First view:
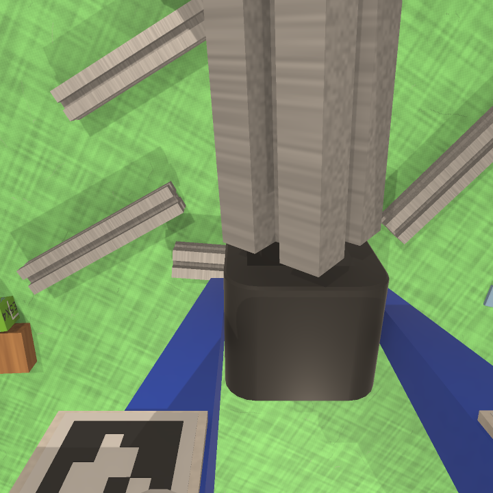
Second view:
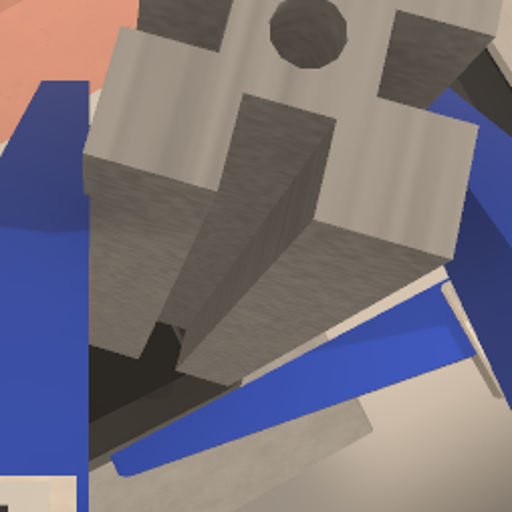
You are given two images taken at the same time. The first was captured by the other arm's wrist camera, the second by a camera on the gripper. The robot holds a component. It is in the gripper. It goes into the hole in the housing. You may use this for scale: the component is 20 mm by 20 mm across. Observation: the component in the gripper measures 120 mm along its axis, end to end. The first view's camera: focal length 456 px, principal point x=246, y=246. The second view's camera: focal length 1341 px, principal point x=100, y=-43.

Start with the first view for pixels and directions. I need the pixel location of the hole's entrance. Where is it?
x=295, y=244
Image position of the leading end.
x=302, y=236
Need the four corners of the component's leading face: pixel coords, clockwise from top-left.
x=223, y=242, x=290, y=206, x=380, y=230, x=318, y=277
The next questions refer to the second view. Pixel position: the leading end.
x=176, y=292
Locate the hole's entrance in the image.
x=101, y=334
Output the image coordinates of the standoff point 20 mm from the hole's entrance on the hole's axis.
x=89, y=315
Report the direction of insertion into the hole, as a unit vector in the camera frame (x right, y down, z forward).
[0.07, 0.38, 0.92]
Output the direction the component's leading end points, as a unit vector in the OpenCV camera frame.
[-0.01, 0.35, 0.94]
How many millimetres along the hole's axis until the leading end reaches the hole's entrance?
6.7 mm
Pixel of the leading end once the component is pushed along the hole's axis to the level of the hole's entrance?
x=177, y=299
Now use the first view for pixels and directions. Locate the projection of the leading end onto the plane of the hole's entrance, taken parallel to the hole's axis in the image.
x=300, y=269
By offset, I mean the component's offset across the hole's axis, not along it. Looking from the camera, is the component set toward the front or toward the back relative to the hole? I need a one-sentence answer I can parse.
It is set toward the front.
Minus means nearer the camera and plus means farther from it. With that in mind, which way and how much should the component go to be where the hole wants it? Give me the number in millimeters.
+11.8 mm
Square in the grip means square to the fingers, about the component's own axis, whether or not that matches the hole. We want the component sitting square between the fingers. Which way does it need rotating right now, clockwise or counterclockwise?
It needs rotating counterclockwise, by 16°.
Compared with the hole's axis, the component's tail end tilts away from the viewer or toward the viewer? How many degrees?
toward, 4°
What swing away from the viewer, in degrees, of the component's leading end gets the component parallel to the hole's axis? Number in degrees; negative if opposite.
-4
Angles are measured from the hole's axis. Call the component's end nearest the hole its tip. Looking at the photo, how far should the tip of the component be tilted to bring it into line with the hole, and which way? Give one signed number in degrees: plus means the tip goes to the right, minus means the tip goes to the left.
-3°
